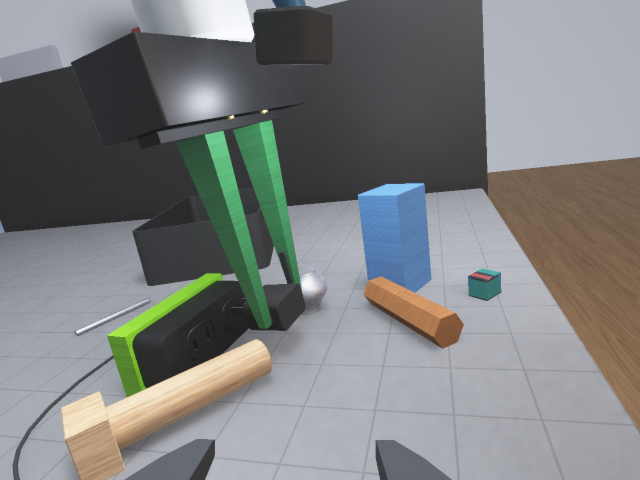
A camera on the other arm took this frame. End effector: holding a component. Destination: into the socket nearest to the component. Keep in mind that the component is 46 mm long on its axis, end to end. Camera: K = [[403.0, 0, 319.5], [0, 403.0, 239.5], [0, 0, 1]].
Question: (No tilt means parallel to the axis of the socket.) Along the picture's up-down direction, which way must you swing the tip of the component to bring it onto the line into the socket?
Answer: Upward
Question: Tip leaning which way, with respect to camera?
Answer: Away from the camera.
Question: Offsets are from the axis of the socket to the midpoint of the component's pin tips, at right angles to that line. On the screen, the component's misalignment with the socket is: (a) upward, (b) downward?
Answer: (a) upward
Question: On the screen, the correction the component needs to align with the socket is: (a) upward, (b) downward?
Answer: (b) downward
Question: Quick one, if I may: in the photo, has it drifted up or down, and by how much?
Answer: Up, 4.0 mm
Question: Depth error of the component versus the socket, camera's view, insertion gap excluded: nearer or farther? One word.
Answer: nearer
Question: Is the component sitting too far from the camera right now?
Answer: No
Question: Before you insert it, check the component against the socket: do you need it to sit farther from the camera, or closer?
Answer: Farther
